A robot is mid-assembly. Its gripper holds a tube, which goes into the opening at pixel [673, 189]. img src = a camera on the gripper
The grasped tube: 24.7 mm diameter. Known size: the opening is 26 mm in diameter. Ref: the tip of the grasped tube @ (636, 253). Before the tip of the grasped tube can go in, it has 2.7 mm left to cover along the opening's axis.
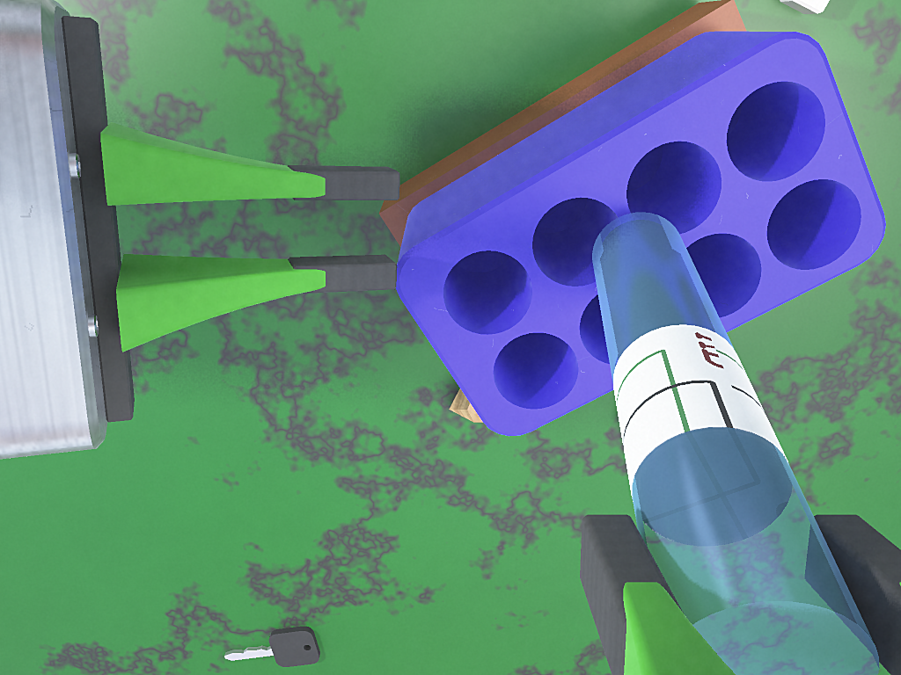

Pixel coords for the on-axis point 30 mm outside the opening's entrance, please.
(710, 215)

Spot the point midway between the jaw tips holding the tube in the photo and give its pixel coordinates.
(718, 547)

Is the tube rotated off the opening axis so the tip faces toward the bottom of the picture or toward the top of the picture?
Up

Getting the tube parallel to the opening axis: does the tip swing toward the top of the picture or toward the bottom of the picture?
Down

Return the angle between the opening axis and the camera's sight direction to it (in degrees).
20°

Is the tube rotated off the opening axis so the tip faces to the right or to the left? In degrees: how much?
Right, 6°

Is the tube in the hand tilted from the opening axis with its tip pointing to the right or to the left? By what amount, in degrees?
Right, 6°

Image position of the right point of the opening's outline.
(721, 189)

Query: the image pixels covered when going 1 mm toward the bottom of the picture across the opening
3.7

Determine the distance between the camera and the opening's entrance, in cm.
21.1 cm

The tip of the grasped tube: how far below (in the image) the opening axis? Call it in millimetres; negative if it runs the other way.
+17

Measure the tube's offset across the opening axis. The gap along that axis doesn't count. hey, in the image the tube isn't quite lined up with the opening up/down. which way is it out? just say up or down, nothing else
down

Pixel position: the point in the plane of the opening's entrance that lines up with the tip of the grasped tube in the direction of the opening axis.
(634, 250)

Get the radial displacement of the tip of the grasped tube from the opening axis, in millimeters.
20 mm
